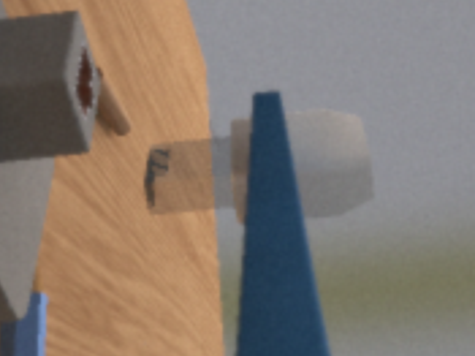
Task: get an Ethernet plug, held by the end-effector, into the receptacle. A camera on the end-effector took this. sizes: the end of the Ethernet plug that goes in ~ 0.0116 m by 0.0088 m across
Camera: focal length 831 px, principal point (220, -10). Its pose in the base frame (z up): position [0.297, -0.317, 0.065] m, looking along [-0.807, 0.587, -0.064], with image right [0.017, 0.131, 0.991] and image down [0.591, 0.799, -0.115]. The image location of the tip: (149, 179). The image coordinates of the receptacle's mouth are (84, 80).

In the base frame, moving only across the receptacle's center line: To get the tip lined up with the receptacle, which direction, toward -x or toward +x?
-x
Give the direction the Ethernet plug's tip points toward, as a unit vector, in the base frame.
[0.00, 0.00, -1.00]
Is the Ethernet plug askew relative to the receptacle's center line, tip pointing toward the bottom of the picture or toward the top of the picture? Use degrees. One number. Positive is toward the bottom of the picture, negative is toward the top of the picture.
0
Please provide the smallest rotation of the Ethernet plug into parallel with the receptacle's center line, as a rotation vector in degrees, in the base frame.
[0, 0, 0]
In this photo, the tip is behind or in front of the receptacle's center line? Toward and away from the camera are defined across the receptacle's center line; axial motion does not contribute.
Behind
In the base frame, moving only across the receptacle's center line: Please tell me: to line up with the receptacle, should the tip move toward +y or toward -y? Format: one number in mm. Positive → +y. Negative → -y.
-19.0
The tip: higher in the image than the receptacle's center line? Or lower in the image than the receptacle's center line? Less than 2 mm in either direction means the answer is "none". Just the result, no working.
Lower
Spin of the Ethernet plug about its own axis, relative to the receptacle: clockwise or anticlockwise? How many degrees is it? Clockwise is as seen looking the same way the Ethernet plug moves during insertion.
Clockwise, 12 degrees
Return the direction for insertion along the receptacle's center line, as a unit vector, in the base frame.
[0.00, 0.00, -1.00]
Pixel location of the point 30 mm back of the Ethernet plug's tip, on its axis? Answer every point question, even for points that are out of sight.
(319, 161)
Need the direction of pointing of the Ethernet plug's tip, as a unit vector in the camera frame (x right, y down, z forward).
[-0.99, 0.12, 0.06]
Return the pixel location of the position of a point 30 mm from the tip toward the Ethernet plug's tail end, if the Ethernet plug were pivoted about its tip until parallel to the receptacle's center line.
(319, 161)
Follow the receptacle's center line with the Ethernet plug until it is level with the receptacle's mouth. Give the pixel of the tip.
(104, 183)
